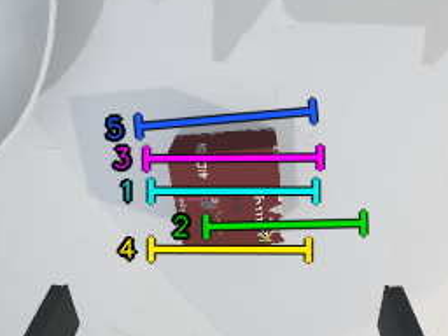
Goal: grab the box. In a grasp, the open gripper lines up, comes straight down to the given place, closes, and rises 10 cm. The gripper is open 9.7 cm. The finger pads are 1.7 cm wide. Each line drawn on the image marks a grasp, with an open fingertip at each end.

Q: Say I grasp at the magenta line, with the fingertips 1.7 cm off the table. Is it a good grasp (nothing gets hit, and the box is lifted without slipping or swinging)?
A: Yes.
